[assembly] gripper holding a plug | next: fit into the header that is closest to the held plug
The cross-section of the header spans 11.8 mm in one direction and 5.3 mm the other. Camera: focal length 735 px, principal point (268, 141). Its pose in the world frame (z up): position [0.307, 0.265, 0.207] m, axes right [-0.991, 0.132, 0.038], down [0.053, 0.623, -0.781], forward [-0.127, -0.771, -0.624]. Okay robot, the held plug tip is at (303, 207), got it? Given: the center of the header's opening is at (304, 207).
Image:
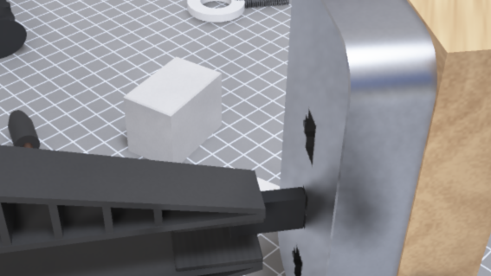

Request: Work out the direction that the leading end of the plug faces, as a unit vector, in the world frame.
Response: [-1.00, -0.06, 0.00]
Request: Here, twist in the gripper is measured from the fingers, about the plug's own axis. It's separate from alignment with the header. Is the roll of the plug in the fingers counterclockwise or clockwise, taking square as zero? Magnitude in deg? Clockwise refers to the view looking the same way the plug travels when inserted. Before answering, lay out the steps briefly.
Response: Across its leading end, its midline runs from (302, 222) to (304, 192)
Square in the fingers, that would run from (302, 222) to (304, 192)
So it's rolled about 0°
Final answer: 0 degrees
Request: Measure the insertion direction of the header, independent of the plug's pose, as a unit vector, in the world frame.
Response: [-1.00, -0.06, 0.00]
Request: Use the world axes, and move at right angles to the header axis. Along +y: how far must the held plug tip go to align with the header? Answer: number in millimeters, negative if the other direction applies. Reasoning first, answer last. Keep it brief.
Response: Move down in the image ≈ 0.0 mm, along [-0.05, 0.70, -0.71]
Move farther from the camera ≈ 0.0 mm, along [0.05, -0.71, -0.71]
y: 0.0 × 0.7 + 0.0 × -0.71 = 0.0 mm
Final answer: 0.0
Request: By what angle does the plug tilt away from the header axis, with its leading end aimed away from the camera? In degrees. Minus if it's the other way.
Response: 0
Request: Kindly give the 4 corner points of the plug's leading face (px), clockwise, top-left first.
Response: (302, 186), (306, 198), (304, 228), (300, 216)
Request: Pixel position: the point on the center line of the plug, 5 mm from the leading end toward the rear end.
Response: (284, 209)
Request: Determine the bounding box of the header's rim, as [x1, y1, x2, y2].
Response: [300, 184, 307, 230]
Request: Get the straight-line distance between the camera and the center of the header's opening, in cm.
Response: 19.5 cm
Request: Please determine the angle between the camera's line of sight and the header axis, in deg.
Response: 78
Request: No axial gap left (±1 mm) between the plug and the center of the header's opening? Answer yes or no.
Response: yes
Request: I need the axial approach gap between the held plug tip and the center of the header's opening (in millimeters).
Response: 0.1
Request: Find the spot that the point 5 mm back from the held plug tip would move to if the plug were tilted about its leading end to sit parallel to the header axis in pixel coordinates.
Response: (284, 209)
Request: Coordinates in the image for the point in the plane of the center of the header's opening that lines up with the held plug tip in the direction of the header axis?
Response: (304, 207)
